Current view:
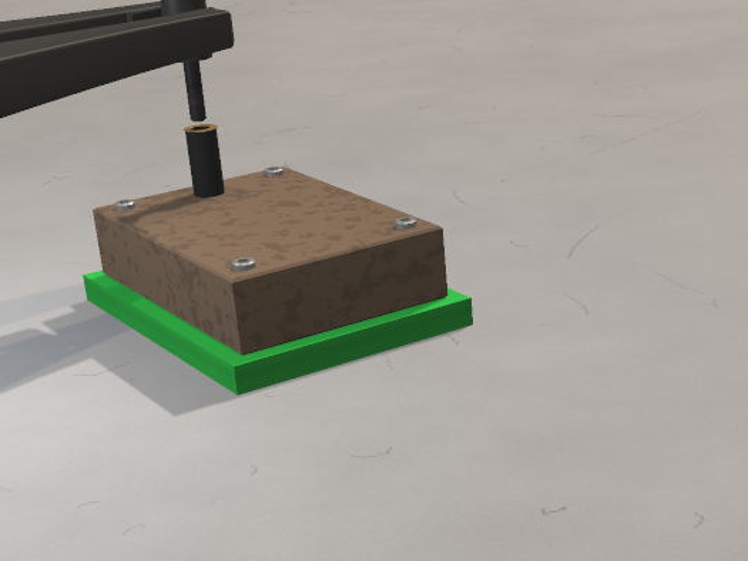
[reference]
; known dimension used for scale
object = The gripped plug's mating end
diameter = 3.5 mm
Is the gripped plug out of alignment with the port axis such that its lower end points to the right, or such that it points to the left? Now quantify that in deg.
0.3° left
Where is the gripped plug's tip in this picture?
[198, 120]
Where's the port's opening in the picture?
[200, 128]
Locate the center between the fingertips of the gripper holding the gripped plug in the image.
[201, 22]
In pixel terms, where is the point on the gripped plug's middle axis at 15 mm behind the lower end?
[189, 53]
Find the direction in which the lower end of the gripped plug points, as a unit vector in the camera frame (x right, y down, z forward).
[0.05, 0.91, 0.41]
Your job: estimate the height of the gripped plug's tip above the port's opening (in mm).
1.7
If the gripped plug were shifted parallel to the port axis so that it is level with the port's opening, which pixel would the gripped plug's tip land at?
[199, 128]
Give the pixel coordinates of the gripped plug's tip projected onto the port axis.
[199, 120]
